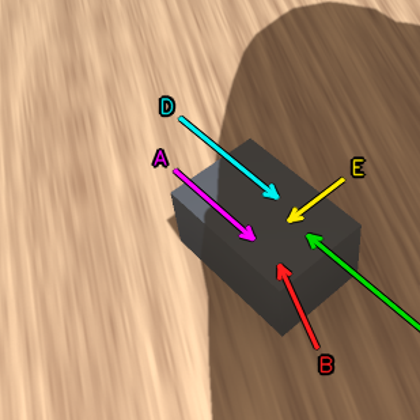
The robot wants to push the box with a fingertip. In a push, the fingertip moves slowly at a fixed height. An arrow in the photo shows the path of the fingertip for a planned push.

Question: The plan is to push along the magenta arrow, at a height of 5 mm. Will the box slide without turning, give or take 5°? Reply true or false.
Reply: true
